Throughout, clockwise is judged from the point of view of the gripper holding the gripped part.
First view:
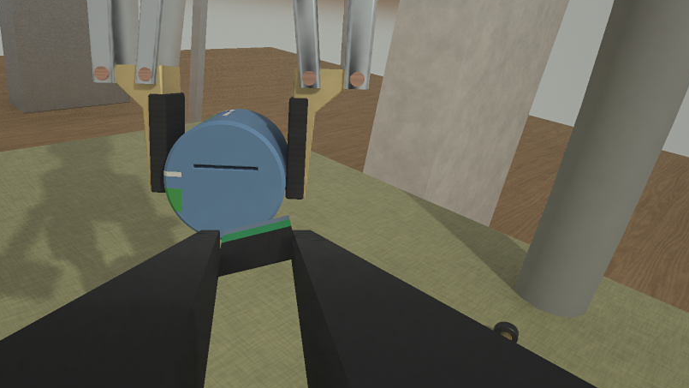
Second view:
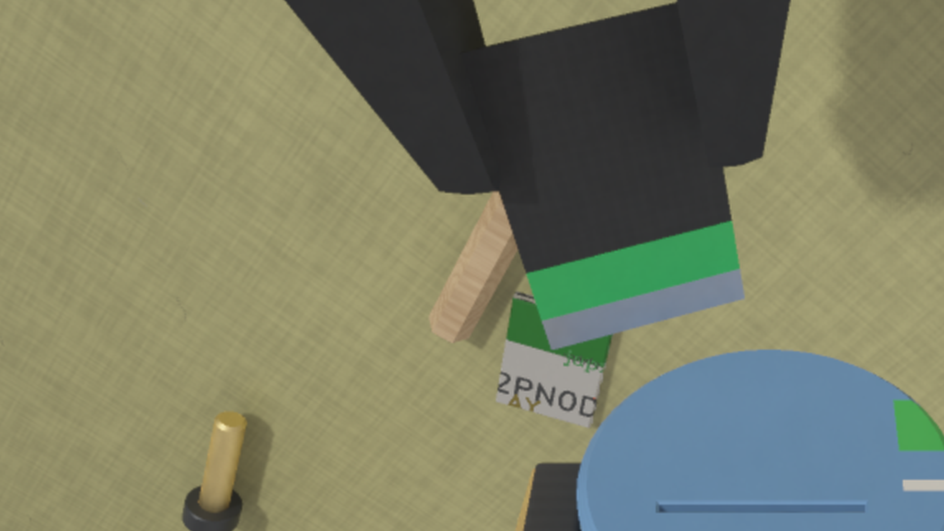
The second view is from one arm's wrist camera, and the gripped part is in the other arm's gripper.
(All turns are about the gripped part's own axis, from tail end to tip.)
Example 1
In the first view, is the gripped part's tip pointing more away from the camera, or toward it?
Away
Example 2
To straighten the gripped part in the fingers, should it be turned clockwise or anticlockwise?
Clockwise
